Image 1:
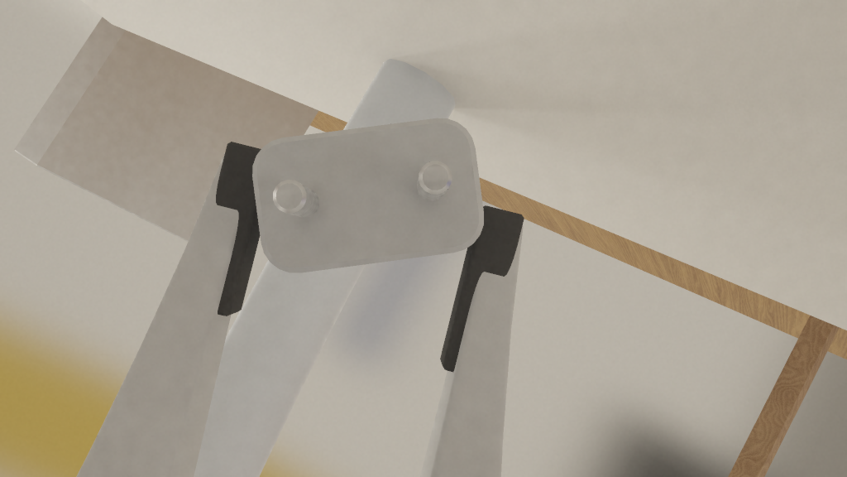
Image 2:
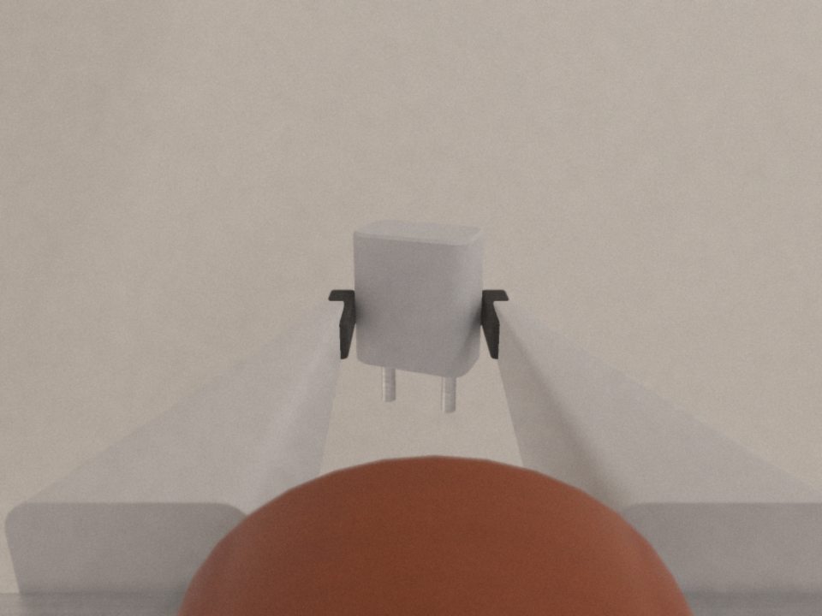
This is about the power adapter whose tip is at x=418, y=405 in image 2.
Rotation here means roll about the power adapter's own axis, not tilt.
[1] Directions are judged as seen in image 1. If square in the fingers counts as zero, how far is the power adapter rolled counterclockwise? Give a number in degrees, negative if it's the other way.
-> 21
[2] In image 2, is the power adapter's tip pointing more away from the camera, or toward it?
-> away
